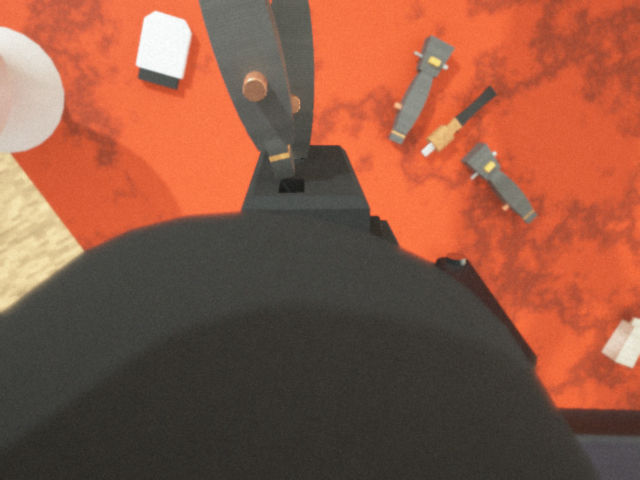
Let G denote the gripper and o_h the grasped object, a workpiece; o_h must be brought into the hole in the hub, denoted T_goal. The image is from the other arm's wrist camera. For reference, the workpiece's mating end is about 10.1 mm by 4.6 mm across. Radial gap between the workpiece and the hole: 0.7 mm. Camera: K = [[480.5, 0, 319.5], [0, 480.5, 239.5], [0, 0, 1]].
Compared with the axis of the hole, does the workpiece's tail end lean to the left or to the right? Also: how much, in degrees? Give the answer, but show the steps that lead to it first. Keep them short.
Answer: Tip at [285, 169]
30 mm back along its center line: [248, 43]
If it were straight, that would be at [282, 35]
The difference has a component of 33.3 px to the left
At about 4.69 px/mm, that's 33.3 / 4.69 = 7.1 mm
Its tail end leans asin(7.1 / 30) = 14° that way, so its tip points to the right
Final answer: Left, 14 degrees
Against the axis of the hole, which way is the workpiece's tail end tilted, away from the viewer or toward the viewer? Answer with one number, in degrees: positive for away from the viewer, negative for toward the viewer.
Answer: -13
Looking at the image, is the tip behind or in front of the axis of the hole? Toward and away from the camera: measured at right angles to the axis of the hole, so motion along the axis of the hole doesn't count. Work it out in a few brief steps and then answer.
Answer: Tip at [285, 169], hole at [291, 185]
Gap along the axis ≈ 2.8 mm
Pushed straight in, it lands at [285, 180]
Its miss has a component of 5.8 px away from the viewer
Scale that way ≈ 1.12 px/mm
Offset = 5.8 / 1.12 = 5.2 mm
Final answer: Behind
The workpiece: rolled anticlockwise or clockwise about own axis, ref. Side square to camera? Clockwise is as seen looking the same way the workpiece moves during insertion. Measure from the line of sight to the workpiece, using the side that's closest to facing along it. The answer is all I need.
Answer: Clockwise
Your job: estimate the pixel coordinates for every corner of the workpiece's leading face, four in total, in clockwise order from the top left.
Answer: [277, 162], [293, 158], [294, 176], [276, 180]
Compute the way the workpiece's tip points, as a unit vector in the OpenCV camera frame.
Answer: [0.22, 0.78, 0.58]
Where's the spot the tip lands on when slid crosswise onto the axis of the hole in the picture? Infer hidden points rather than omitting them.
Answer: [291, 174]
